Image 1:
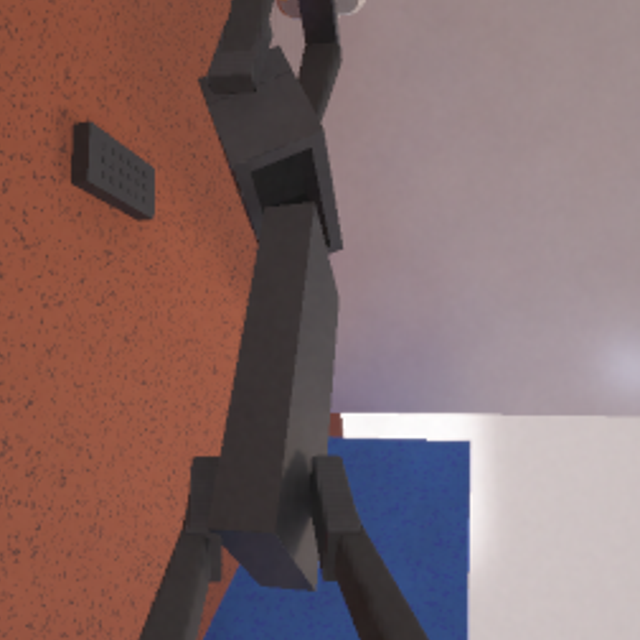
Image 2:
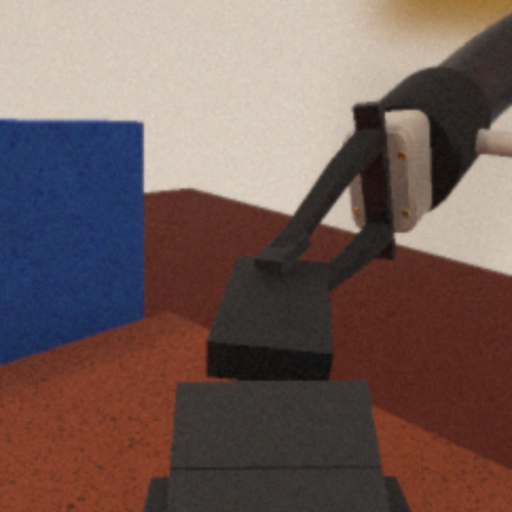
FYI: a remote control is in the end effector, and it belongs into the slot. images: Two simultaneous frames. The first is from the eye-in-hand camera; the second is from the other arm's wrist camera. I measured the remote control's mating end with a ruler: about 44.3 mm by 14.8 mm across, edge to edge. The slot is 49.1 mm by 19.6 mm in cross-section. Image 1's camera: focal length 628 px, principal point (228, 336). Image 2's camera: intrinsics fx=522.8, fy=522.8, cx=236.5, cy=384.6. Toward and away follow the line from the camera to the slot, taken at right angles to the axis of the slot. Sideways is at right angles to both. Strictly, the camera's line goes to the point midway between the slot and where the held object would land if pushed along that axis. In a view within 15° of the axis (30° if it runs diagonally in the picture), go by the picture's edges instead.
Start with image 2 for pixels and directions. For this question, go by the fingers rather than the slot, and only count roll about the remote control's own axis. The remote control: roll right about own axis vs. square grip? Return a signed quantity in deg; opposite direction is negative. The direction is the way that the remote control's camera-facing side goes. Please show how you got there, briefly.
Across its leading end, its midline runs from (206, 359) to (330, 372)
Square in the fingers, that would run from (208, 375) to (330, 355)
So it's rolled about 17° right
=> 17

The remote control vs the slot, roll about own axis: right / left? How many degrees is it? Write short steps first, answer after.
Across its leading end, its midline runs from (206, 359) to (330, 372)
Matched to the slot, that would run from (206, 361) to (331, 370)
So it's rolled about 2° right
=> 2 deg right

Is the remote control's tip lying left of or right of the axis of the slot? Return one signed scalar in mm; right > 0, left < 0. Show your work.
Leading end at (267, 365), slot at (269, 405)
Gap along the axis ≈ 18.3 mm
Pushed straight in, it lands at (269, 409)
Its miss has a component of 0.4 px left
Scale that way ≈ 3.02 px/mm
Offset = 0.4 / 3.02 = 0.1 mm
=> -0.1

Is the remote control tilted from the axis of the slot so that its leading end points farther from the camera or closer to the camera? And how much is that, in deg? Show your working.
Leading end at (267, 365)
50 mm back along its center line: (275, 308)
If it were straight, that would be at (263, 267)
The difference has a component of 34.0 px farther from the camera
At about 1.71 px/mm, that's 34.0 / 1.71 = 19.9 mm
Its tail end leans asin(19.9 / 50) = 23° that way, so its leading end points closer to the camera
=> 23 deg closer

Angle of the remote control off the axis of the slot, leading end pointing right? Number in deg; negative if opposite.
-5
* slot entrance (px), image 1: (294, 212)
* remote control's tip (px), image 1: (304, 256)
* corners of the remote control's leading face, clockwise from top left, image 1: (264, 207), (314, 201), (339, 298), (296, 300)
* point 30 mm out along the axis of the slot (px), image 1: (324, 281)
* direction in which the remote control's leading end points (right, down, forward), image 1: [0.16, -0.82, 0.55]
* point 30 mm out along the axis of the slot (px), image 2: (266, 335)
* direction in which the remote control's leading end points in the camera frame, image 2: [-0.12, 0.53, -0.84]
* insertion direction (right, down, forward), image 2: [0.00, 0.82, -0.57]
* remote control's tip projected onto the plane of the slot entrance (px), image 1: (287, 215)

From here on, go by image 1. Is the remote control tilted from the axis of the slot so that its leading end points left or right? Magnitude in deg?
22 deg right

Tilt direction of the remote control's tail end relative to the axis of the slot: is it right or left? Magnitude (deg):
22 deg left
